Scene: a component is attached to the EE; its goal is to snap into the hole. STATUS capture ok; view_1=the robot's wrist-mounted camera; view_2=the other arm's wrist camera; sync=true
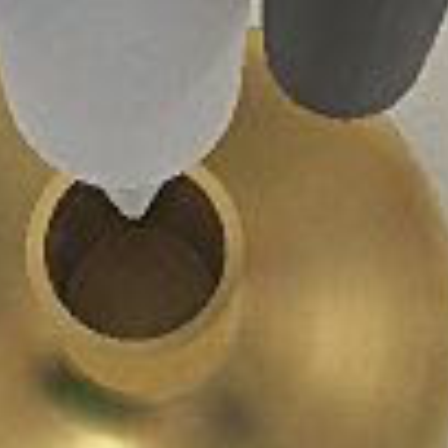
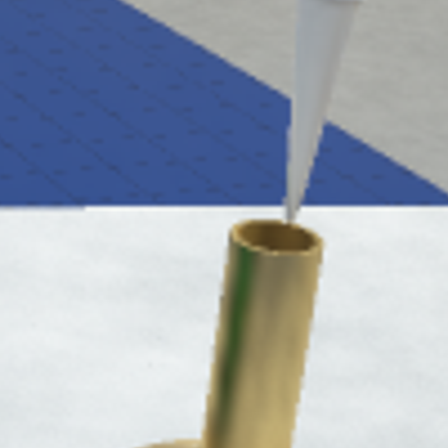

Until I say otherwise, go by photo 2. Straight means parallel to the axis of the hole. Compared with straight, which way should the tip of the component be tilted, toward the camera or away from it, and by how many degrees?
Away from the camera, 2.0°
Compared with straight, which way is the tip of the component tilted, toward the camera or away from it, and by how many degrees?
Toward the camera, 2.0°
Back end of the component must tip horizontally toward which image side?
Left
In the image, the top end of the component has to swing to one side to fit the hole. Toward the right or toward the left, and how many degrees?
Toward the left, 1.6°
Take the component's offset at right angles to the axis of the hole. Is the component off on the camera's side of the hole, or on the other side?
the other side
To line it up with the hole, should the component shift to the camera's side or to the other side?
the camera's side
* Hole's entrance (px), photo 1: (135, 249)
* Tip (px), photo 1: (133, 204)
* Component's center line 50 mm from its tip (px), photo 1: (119, 35)
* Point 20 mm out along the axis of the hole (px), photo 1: (130, 213)
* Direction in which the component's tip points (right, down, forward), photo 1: [0.00, 0.26, 0.97]
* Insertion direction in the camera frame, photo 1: [0.00, 0.21, 0.98]
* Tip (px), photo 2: (290, 219)
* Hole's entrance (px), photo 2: (277, 236)
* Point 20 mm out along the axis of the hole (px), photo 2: (293, 127)
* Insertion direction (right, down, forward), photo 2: [-0.11, 0.89, 0.45]
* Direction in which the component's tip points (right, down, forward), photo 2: [-0.14, 0.90, 0.42]
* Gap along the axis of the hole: 2.6 mm
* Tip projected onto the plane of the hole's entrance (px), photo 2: (288, 233)
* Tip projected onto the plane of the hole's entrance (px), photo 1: (133, 208)
